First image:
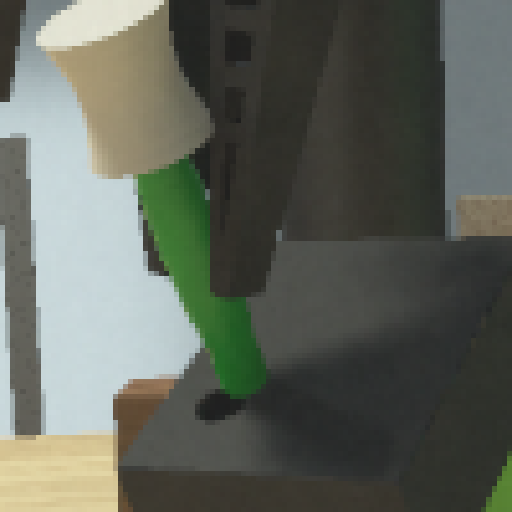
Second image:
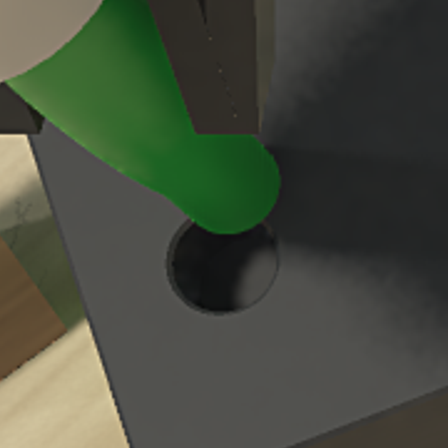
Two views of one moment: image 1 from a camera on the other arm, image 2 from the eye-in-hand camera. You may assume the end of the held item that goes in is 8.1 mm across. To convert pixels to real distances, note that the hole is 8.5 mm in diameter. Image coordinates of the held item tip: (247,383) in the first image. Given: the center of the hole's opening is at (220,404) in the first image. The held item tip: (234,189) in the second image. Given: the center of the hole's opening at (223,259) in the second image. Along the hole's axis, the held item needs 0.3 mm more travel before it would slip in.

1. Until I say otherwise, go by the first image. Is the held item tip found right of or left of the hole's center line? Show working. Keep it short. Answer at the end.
Leading end at (247,383), hole at (220,404)
Gap along the axis ≈ 0.3 mm
Pushed straight in, it lands at (247,385)
Its miss has a component of 32.1 px right
Scale that way ≈ 6.1 px/mm
Offset = 32.1 / 6.1 = 5.3 mm
So: right

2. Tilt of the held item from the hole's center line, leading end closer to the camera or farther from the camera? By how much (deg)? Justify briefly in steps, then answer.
Leading end at (247,383)
50 mm back along its center line: (141,115)
If it were straight, that would be at (152,116)
The difference has a component of 4.7 px farther from the camera
At about 2.66 px/mm, that's 4.7 / 2.66 = 1.8 mm
Its back end leans asin(1.8 / 50) = 2° that way, so its leading end points closer to the camera
So: closer, 2°

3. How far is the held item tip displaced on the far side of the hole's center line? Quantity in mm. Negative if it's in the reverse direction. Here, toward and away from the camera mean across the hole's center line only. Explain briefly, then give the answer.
The first image: leading end at (247,383), hole at (220,404)
The second image: leading end at (234,189), hole at (223,259)
Let g be the gap along the axis, d the offset away from the first image's camera, and s the offset to the right in the first image
s ≈ 5.3 mm
In the first image it looks 1.6 mm out along the axis: 0.84 g + 0.54 d - 0.01 s = 1.6
In the second image it looks 3.4 mm out along the axis: 0.42 g + 0.89 d + 0.18 s = 3.4
Solving: g = 0.3 mm, d = 2.6 mm
So: 2.6
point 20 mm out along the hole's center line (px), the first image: (183,303)
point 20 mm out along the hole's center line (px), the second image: (134,173)
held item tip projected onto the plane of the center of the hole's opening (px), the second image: (235,190)

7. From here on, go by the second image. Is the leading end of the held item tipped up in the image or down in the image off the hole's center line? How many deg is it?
0°

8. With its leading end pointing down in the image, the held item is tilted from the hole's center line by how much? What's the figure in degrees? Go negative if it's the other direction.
0
